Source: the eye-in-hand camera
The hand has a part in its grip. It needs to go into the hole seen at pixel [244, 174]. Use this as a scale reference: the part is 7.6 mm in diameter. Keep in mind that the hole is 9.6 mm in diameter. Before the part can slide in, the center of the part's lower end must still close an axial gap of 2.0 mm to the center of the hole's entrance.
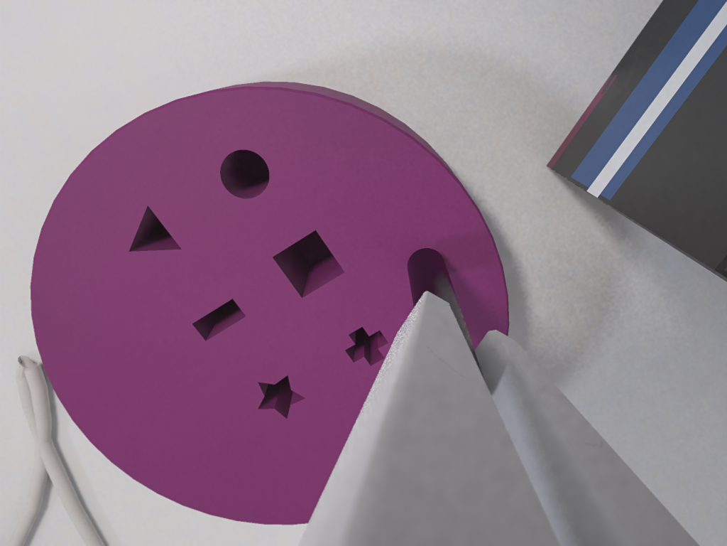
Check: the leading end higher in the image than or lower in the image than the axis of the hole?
lower
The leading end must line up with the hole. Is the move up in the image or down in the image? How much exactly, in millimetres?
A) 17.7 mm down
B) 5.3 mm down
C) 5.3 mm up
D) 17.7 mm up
D
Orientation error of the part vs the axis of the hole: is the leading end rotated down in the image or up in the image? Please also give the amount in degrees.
up, 1°
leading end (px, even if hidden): (425, 264)
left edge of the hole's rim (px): (220, 174)
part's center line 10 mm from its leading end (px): (430, 282)
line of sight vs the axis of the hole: 15°
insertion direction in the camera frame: [0.00, -0.33, 0.94]
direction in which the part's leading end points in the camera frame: [0.01, -0.36, 0.93]
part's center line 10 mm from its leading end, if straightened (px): (430, 281)
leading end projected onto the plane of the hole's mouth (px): (424, 260)
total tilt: 1°
